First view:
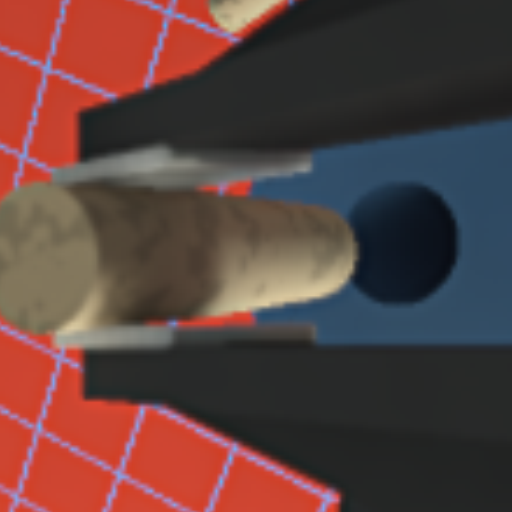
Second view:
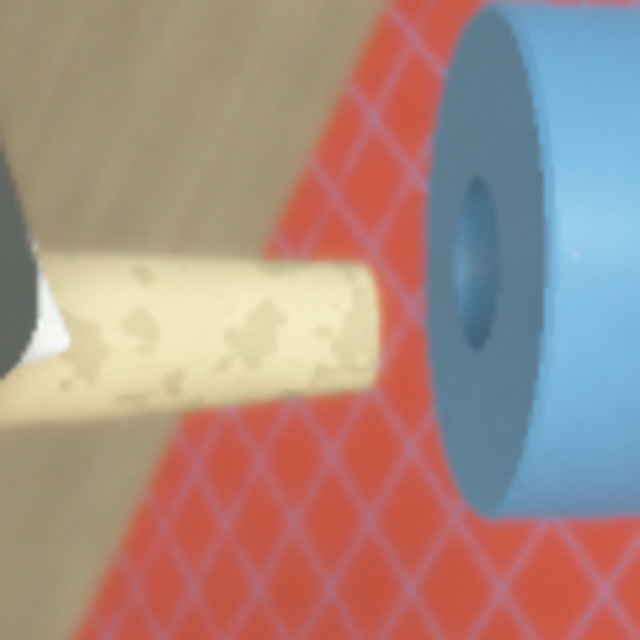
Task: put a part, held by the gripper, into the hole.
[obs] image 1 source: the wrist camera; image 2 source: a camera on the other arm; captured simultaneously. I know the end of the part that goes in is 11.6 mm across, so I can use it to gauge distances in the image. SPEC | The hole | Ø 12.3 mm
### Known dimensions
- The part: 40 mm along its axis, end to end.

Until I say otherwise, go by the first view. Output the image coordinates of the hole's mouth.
(398, 243)

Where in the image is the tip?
(314, 251)

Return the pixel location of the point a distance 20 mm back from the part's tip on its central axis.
(187, 254)

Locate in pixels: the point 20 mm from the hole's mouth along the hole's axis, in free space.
(286, 237)

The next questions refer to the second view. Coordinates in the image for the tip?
(364, 326)

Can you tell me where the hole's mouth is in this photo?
(476, 264)

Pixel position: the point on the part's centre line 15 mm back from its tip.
(146, 334)

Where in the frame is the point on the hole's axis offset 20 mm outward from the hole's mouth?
(190, 262)

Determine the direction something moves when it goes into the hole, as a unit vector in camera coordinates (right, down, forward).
[0.98, -0.01, 0.21]

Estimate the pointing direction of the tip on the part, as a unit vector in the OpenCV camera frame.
[0.97, -0.04, 0.25]

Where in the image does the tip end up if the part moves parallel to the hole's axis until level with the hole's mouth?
(477, 326)

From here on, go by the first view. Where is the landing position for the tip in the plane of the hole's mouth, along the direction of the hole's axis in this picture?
(357, 253)

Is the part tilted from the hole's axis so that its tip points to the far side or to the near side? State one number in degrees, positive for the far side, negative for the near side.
-1

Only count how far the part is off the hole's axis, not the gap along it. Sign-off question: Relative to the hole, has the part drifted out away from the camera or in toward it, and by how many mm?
Out away from the camera, 4 mm

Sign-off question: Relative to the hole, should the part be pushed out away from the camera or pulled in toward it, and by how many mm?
In toward the camera, 4 mm

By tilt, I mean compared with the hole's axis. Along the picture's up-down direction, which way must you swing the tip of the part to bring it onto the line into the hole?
Downward
